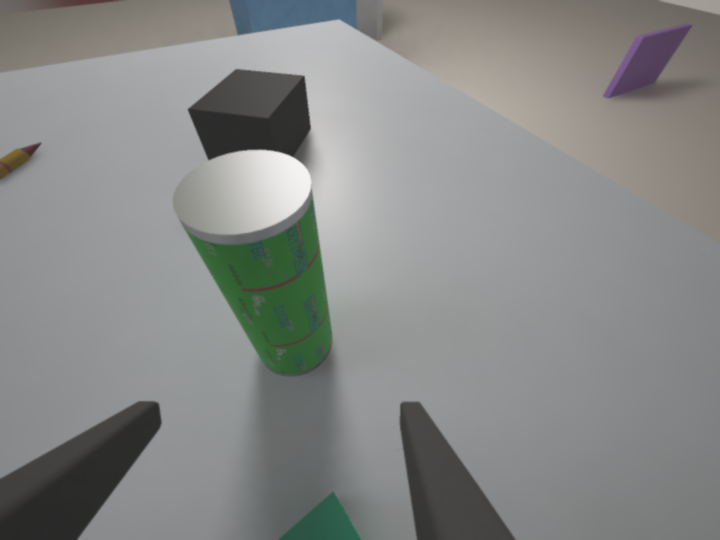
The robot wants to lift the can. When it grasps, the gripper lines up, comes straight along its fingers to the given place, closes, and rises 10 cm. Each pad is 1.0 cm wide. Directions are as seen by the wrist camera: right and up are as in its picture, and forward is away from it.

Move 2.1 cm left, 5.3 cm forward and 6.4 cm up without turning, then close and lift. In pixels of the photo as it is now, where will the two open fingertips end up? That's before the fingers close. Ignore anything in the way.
[184, 229] and [341, 229]

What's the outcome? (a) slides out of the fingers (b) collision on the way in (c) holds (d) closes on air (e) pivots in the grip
c

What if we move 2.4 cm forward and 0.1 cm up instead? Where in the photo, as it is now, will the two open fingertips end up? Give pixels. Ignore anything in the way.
[198, 382] and [392, 383]

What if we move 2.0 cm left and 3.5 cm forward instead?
[163, 376] and [341, 377]

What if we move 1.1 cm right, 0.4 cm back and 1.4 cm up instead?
[189, 375] and [439, 375]

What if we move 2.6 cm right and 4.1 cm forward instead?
[277, 372] and [448, 372]
